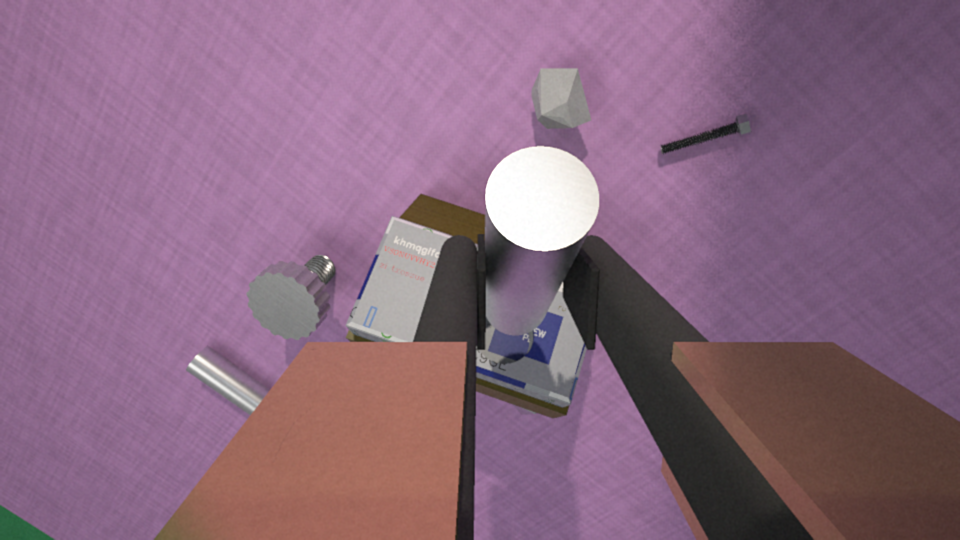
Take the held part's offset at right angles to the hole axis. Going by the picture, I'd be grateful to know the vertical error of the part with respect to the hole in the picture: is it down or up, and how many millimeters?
Up, 0.9 mm

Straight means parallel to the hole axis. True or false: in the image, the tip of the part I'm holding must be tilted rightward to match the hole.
False

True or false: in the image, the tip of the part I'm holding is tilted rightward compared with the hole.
True

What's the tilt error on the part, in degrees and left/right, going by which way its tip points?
2° right
